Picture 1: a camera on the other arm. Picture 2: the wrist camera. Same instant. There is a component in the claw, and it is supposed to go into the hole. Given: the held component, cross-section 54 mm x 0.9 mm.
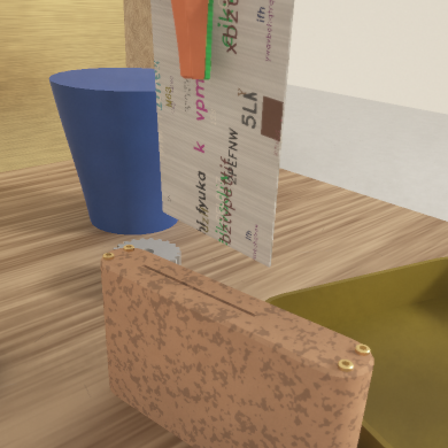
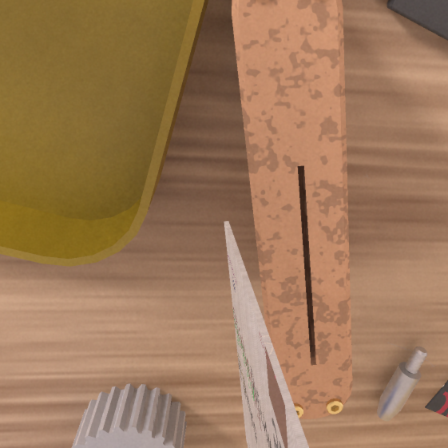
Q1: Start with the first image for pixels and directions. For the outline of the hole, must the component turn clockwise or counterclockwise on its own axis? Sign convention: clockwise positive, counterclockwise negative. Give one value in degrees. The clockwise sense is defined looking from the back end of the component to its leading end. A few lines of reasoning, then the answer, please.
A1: Across its leading end, its midline runs from (166, 213) to (266, 265)
Matched to the hole, that would run from (164, 213) to (268, 264)
So it's rolled about 2° clockwise
Answer: -2
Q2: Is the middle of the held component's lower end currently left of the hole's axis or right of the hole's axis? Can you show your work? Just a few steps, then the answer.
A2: Leading end at (213, 237), hole at (194, 288)
Gap along the axis ≈ 12.7 mm
Pushed straight in, it lands at (212, 267)
Its miss has a component of 17.0 px right
Scale that way ≈ 2.68 px/mm
Offset = 17.0 / 2.68 = 6.3 mm
Answer: Right
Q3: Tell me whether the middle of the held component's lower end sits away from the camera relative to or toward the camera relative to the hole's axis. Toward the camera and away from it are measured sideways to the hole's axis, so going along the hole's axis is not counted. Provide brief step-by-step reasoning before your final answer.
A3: The first image: leading end at (213, 237), hole at (194, 288)
The second image: leading end at (237, 337), hole at (307, 274)
Let g be the gap along the axis, d the offset away from the first image's camera, and s the offset to the right in the first image
s ≈ 6.3 mm
In the first image it looks 19.2 mm out along the axis: 0.88 g + 0.48 d - 0.01 s = 19.2
In the second image it looks -17.5 mm across the axis (right is positive): -0.82 d - 0.57 s = -17.5
Solving: g = 12.6 mm, d = 17.0 mm
Answer: Away
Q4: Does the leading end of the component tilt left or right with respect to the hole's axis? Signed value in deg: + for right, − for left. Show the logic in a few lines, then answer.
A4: Leading end at (213, 237)
50 mm back along its center line: (214, 107)
If it were straight, that would be at (217, 100)
The difference has a component of 3.5 px left
At about 3.06 px/mm, that's 3.5 / 3.06 = 1.1 mm
Its back end leans asin(1.1 / 50) = 1° that way, so its leading end points right
Answer: 1
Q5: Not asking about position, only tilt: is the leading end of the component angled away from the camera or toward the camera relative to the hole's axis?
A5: Away
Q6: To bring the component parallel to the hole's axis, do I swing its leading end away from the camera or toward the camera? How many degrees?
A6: 10 degrees toward
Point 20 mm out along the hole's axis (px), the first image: (195, 237)
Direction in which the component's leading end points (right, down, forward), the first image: [-0.02, 0.78, 0.63]
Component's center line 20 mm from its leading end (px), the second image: (252, 393)
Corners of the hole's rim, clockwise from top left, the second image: (297, 170), (304, 169), (316, 362), (310, 362)
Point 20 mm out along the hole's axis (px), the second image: (317, 325)
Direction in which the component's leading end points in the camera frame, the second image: [-0.28, -0.32, 0.91]
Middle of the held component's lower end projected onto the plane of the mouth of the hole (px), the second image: (238, 304)
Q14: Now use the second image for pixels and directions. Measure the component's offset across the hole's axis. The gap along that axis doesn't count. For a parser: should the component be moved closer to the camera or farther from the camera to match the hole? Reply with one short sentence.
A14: It should be moved closer to the camera.
